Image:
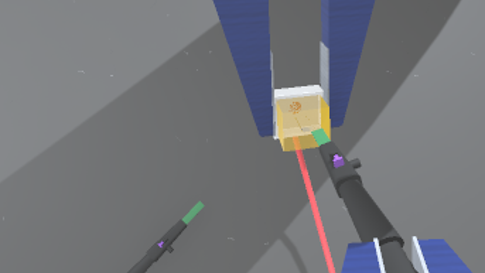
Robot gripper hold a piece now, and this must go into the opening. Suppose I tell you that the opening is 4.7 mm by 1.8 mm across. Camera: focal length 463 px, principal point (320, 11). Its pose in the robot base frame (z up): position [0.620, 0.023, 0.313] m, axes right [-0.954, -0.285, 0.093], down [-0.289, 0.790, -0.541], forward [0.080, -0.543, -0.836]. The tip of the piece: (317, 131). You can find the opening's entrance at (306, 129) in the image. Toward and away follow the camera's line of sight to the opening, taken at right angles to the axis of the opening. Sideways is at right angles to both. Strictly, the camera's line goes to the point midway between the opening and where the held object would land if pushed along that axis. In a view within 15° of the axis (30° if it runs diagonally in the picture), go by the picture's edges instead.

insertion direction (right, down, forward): [-0.24, -0.15, 0.96]
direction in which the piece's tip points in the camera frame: [-0.24, -0.15, 0.96]
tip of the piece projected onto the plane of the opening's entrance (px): (310, 120)
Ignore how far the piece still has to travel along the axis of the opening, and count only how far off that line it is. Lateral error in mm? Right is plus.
2.9 mm
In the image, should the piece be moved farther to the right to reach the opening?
No
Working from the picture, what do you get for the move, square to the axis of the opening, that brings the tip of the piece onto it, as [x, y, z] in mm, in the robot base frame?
[0.5, 3.0, -2.1]
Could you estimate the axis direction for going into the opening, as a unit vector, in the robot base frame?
[0.35, -0.57, -0.74]
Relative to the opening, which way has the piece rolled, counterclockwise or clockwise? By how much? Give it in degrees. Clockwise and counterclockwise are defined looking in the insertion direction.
Can't tell exactly from this view: somewhere between 4° counterclockwise and 36° counterclockwise. I'd look again from closer, or from another side.
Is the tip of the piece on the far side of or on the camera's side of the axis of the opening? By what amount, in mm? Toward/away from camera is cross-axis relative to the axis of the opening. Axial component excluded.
camera's side, 2.3 mm
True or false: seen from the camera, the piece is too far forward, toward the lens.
True
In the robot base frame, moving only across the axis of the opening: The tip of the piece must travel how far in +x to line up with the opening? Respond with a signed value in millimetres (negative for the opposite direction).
0.5
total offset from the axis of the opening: 3.7 mm
